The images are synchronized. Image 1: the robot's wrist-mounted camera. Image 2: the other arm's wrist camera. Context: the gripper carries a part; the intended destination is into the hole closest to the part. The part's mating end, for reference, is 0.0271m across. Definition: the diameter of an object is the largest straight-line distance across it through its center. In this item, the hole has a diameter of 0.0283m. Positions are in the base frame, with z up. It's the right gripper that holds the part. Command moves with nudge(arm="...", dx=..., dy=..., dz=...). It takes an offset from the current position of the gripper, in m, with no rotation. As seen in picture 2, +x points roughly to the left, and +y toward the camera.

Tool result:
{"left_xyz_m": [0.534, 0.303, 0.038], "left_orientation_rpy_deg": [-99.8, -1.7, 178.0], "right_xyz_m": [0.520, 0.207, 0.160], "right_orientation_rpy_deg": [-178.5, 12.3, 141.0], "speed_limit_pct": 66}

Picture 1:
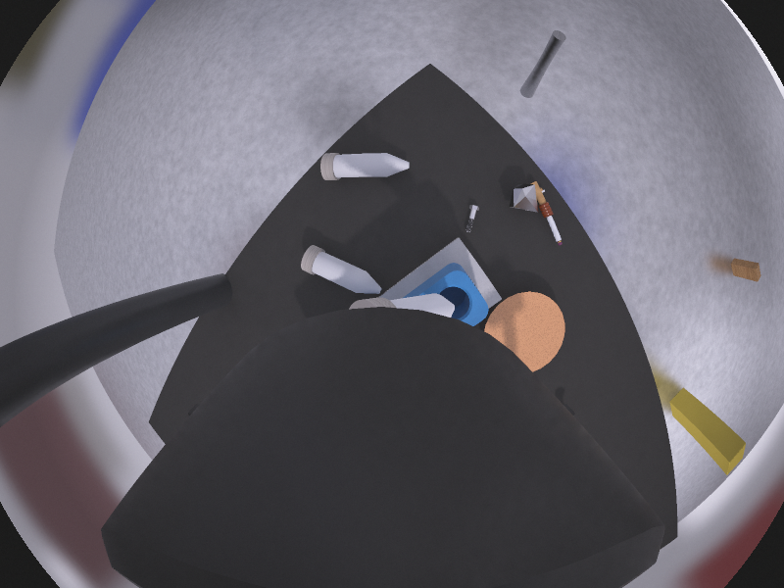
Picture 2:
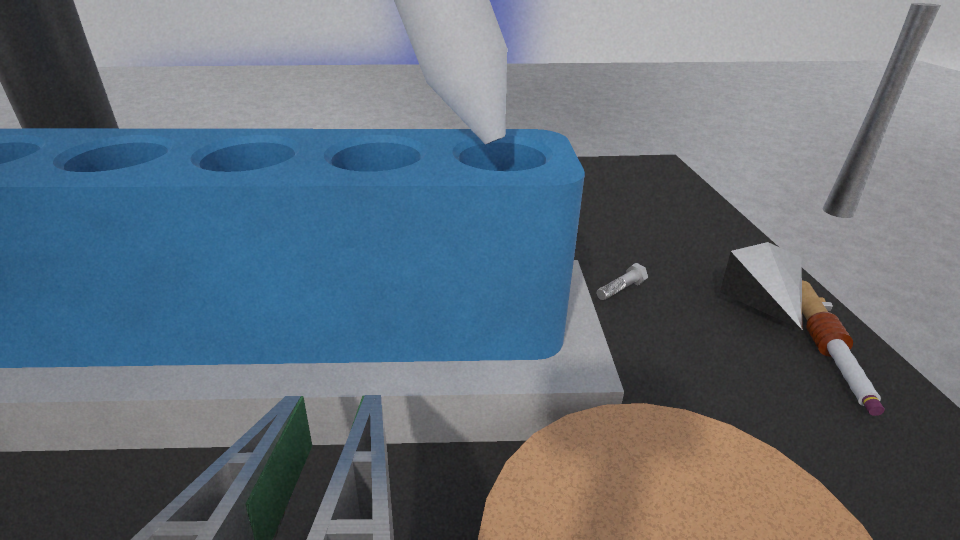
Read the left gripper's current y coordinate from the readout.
0.303
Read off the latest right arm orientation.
[-178.5, 12.3, 141.0]
